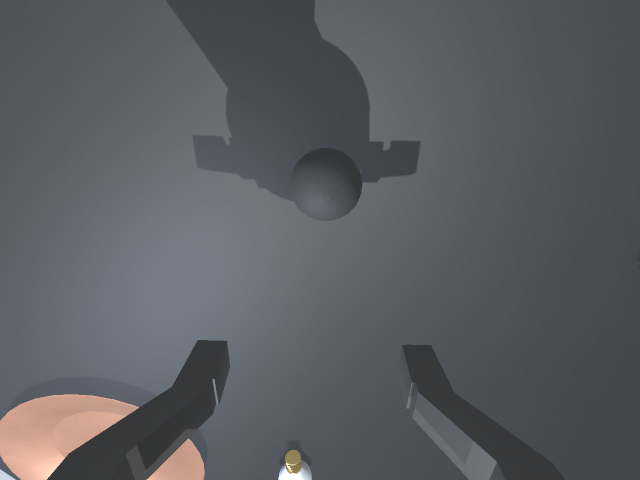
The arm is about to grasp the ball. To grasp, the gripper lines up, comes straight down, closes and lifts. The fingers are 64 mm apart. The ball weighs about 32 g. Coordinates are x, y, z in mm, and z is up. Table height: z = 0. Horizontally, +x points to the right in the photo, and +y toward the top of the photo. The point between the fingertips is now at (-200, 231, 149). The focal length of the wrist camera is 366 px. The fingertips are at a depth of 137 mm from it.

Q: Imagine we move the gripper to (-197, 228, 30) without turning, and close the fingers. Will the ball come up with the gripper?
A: No

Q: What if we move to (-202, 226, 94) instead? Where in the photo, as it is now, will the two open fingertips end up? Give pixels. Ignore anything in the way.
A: (250, 281) and (374, 284)

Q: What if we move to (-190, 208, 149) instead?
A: (260, 396) and (418, 400)

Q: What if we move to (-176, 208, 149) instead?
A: (295, 395) and (453, 399)

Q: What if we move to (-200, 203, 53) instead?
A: (267, 275) and (367, 277)
